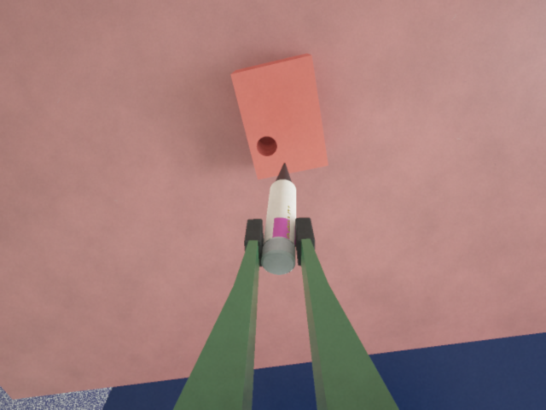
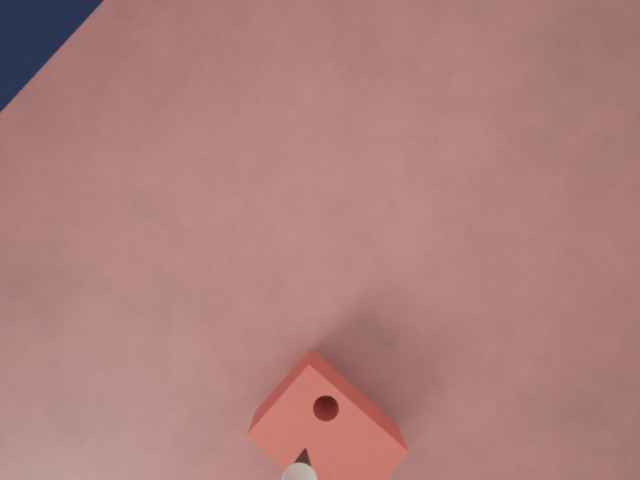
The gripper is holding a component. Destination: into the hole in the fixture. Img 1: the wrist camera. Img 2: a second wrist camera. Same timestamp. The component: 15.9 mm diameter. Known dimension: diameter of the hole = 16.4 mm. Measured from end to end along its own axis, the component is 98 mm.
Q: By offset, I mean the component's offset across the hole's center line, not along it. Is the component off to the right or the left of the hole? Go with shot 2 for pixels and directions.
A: It's off to the left.
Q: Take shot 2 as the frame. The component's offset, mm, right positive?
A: -11.5 mm
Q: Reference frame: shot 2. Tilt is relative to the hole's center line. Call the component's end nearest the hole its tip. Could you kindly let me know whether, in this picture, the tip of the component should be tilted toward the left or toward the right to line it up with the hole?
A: The tip should be tilted toward the left.
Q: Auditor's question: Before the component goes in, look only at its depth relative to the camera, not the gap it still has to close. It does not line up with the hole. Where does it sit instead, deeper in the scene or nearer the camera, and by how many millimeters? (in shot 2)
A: Deeper in the scene, 6.7 mm
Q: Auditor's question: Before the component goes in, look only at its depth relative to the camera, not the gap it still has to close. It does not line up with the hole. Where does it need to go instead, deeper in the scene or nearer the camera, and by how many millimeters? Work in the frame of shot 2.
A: Nearer the camera, 6.7 mm
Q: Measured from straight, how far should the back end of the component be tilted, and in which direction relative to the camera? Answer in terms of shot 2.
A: 8°, away from the camera
